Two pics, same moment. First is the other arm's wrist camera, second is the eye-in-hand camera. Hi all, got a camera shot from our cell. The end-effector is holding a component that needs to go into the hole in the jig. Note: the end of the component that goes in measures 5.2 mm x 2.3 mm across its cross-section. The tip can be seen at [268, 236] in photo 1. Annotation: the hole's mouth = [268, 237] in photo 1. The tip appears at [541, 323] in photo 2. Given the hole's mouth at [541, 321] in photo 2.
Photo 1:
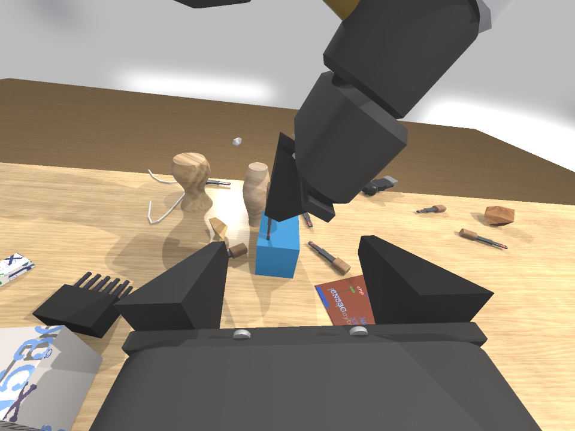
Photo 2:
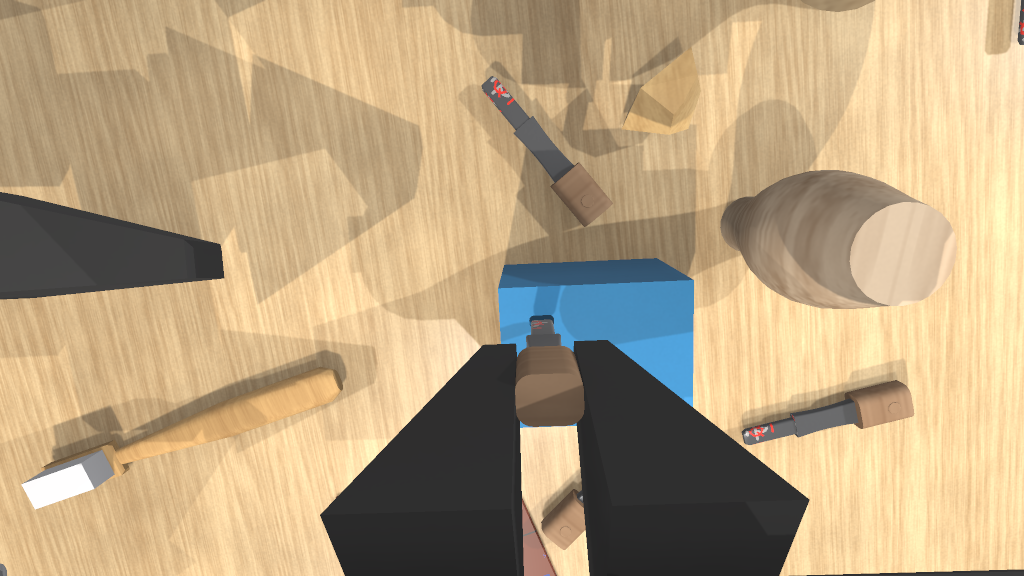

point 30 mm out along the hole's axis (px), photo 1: [270, 209]
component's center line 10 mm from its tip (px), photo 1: [269, 227]
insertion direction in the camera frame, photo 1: [-0.11, 0.77, 0.63]
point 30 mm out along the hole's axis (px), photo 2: [545, 358]
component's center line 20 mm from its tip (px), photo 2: [544, 346]
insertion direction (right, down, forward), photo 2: [0.02, -0.18, 0.98]
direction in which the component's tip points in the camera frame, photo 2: [0.03, -0.18, 0.98]
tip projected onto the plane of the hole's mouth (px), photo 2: [541, 321]
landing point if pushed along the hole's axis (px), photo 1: [268, 237]
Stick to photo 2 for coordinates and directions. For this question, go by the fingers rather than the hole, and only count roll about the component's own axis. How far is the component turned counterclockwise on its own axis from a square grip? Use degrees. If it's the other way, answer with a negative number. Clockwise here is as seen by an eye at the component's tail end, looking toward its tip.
0
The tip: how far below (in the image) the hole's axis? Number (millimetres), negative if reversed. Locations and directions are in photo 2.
0
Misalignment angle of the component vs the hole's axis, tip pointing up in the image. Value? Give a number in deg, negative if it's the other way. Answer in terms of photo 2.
0
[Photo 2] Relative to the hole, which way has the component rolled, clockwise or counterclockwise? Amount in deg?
0°
